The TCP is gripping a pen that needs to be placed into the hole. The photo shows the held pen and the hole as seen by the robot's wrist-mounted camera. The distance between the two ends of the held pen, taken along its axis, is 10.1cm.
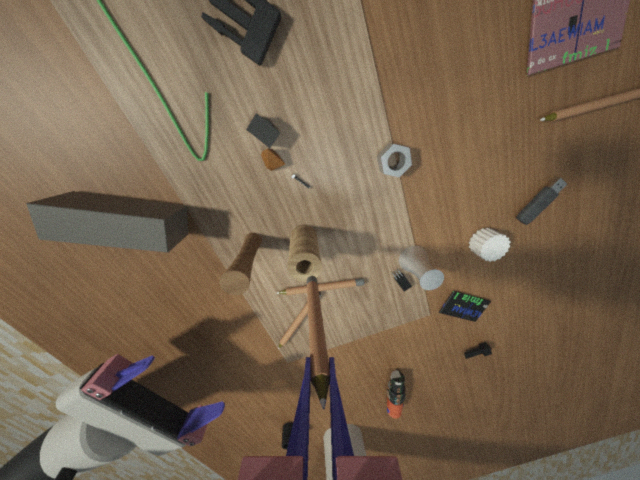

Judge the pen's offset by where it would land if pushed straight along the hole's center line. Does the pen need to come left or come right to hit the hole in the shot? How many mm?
Left, 4.8 mm

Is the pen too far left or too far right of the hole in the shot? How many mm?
Right, 4.8 mm
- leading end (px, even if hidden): (311, 279)
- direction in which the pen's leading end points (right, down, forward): [-0.08, -0.30, 0.95]
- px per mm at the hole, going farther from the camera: 1.1
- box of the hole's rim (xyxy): [297, 260, 312, 274]
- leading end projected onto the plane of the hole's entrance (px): (311, 271)
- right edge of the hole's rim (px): (312, 267)
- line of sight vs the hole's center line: 31°
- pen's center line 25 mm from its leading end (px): (313, 297)
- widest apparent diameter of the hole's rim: 16 px
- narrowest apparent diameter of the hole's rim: 14 px

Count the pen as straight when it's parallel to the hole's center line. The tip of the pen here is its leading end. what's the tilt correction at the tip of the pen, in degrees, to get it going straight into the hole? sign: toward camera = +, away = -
+7°

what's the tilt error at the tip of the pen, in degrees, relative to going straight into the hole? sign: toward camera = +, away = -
-7°
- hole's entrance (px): (305, 267)

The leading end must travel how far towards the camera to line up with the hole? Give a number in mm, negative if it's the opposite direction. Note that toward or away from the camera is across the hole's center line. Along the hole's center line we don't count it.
3.9

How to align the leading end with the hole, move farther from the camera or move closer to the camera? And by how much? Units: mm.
3.9 mm closer
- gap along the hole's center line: 12.2 mm
